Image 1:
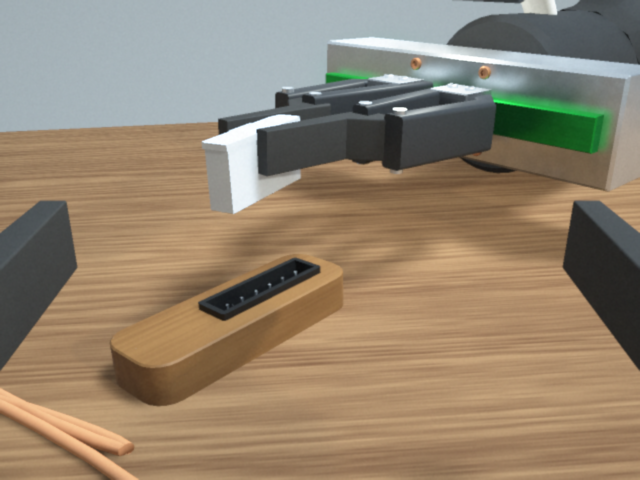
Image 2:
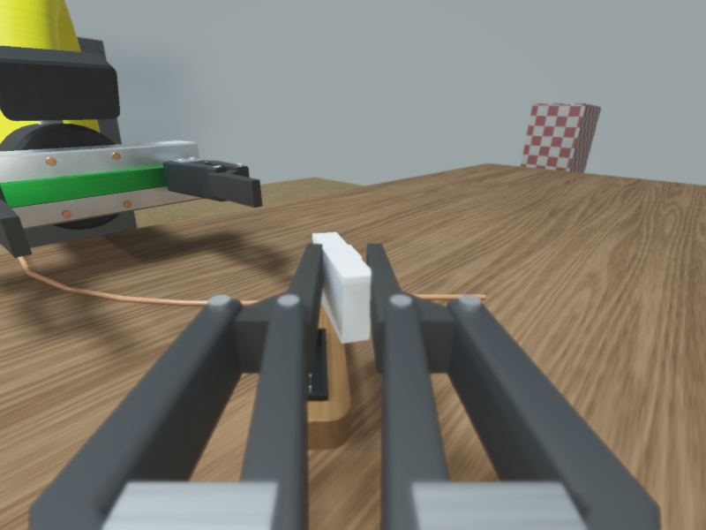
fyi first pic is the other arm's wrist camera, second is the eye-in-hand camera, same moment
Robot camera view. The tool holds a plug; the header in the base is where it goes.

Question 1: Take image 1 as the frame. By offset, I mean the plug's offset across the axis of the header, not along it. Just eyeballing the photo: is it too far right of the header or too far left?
It's too far right.
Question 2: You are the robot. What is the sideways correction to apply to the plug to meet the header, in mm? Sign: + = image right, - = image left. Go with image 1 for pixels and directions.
-1 mm
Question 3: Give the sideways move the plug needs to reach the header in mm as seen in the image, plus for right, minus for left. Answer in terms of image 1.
-1 mm
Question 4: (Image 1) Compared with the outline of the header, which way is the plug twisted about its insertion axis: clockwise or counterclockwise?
It's twisted counterclockwise.
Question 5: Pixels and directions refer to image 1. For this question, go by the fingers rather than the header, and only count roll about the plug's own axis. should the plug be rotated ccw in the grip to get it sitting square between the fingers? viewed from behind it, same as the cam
no
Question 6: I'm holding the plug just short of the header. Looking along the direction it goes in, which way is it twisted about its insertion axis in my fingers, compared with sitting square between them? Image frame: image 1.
Counterclockwise
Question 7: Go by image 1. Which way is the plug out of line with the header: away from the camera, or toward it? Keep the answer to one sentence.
It is out of line away from the camera.
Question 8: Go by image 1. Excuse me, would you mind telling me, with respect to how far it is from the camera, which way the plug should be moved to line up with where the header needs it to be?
Nearer the camera
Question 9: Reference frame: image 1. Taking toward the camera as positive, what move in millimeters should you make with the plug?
13 mm
